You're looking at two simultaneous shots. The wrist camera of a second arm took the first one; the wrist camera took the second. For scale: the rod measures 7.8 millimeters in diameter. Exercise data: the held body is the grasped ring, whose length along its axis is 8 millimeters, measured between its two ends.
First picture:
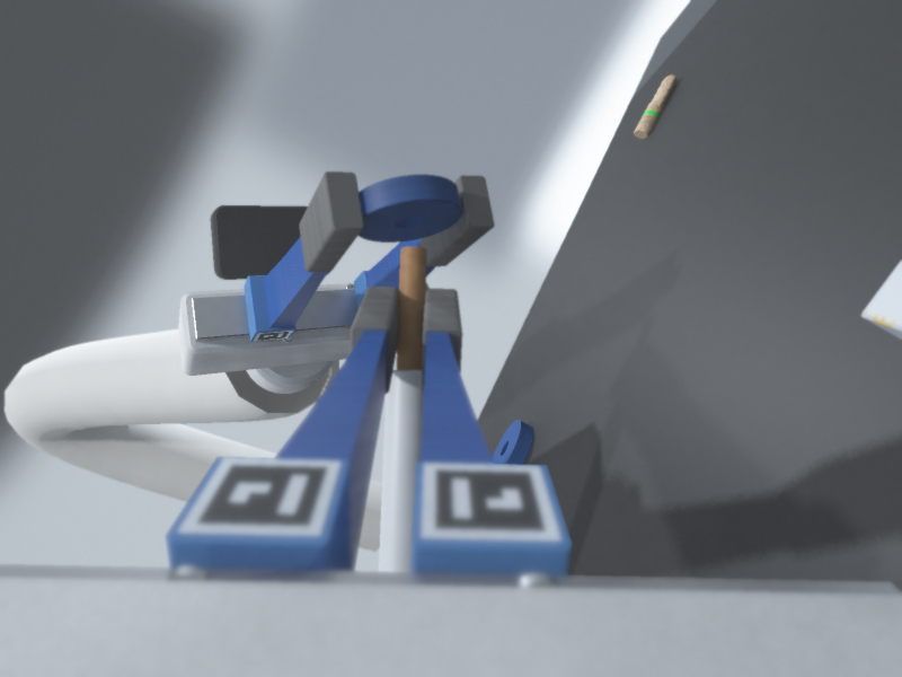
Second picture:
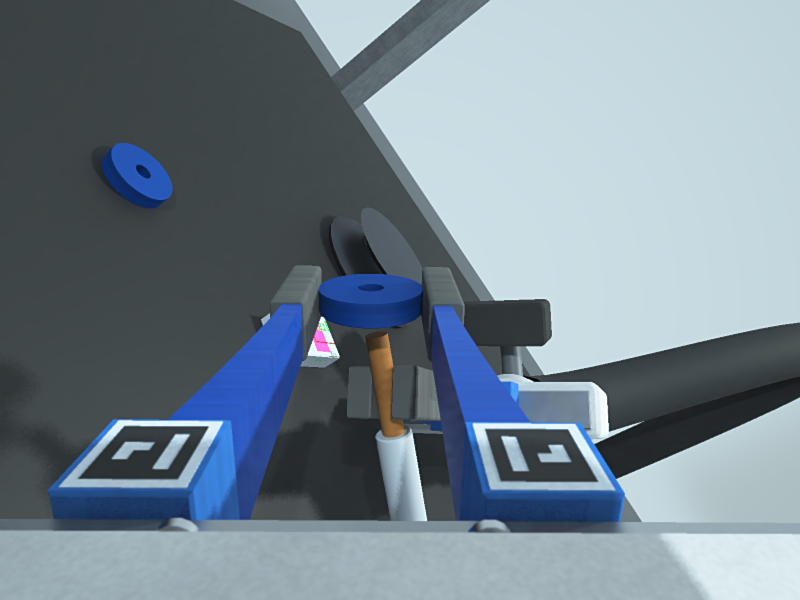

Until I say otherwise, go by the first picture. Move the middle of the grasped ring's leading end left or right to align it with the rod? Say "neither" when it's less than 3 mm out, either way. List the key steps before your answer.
Leading end at x=408, y=223, rod at x=413, y=250
Gap along the axis ≈ 9.8 mm
Pushed straight on, it lands at x=407, y=254
Its miss has a component of 6.3 px left
Scale that way ≈ 3.35 px/mm
Offset = 6.3 / 3.35 = 1.9 mm
Final answer: neither
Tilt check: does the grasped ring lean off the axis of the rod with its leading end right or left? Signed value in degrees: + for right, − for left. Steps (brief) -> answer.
Leading end at x=408, y=223
10 mm back along its center line: x=403, y=192
If it were straight, that would be at x=409, y=191
The difference has a component of 6.5 px left
At about 3.26 px/mm, that's 6.5 / 3.26 = 2.0 mm
Its back end leans asin(2.0 / 10) = 12° that way, so its leading end points right
Final answer: 12
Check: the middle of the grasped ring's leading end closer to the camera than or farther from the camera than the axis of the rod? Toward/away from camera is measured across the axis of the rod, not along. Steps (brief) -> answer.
The first picture: leading end at x=408, y=223, rod at x=413, y=250
The second picture: leading end at x=371, y=310, rod at x=376, y=334
Let g be the gap along the axis, d the offset away from the first picture's camera, and s the offset to the right in the first picture
s ≈ -1.9 mm
In the first picture it looks 8.1 mm out along the axis: 0.96 g - 0.28 d = 8.1
In the second picture it looks -0.3 mm across the axis (right is positive): -0.42 d - 0.91 s = -0.3
Solving: g = 9.8 mm, d = 4.8 mm
Final answer: farther
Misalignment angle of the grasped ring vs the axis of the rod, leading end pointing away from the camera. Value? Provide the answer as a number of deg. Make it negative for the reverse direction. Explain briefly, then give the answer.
Leading end at x=408, y=223
10 mm back along its center line: x=403, y=192
If it were straight, that would be at x=409, y=191
The difference has a component of 0.5 px farther from the camera
At about 1.21 px/mm, that's 0.5 / 1.21 = 0.4 mm
Its back end leans asin(0.4 / 10) = 2° that way, so its leading end points closer to the camera
Final answer: -2
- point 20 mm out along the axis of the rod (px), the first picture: x=416, y=185
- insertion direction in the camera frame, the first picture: [-0.03, 0.99, -0.14]
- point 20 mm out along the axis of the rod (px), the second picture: x=366, y=277
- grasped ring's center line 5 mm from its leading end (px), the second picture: x=371, y=295
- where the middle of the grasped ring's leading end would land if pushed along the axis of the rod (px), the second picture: x=376, y=338
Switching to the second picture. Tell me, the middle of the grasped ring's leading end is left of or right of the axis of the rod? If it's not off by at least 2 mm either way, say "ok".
ok
